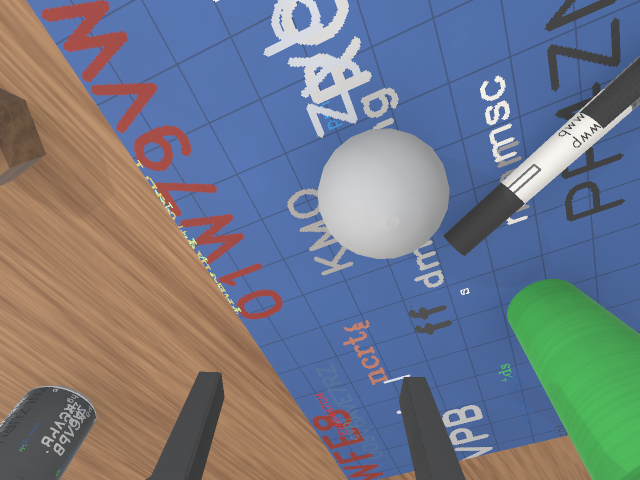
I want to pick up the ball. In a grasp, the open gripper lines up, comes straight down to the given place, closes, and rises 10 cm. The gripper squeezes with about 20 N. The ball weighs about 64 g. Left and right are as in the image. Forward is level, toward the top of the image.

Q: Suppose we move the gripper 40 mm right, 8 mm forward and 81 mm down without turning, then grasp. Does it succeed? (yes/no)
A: no
